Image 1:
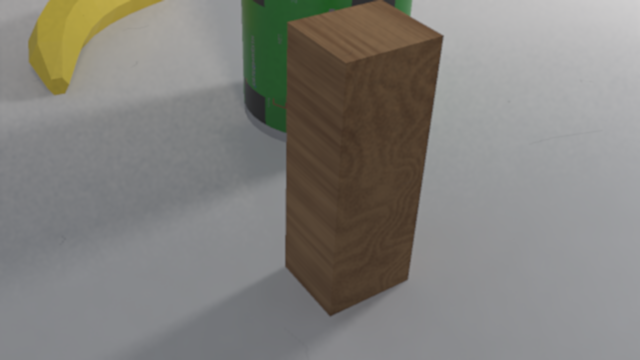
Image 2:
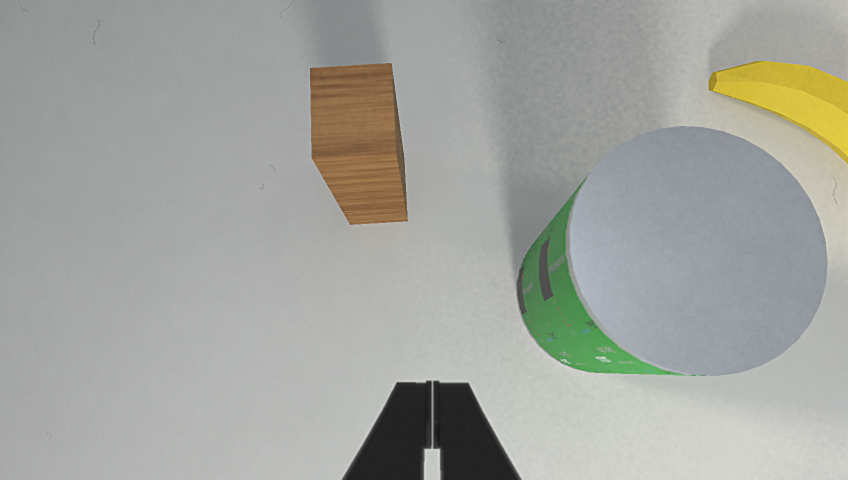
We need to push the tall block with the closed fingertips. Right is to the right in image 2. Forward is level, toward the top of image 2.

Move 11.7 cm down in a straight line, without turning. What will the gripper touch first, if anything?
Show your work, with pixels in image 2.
Path of the gripper's tip: [432, 392] to [432, 381]
Height above the table: 14.4 cm to 2.7 cm
Nothing is in the way.
Answer: Nothing
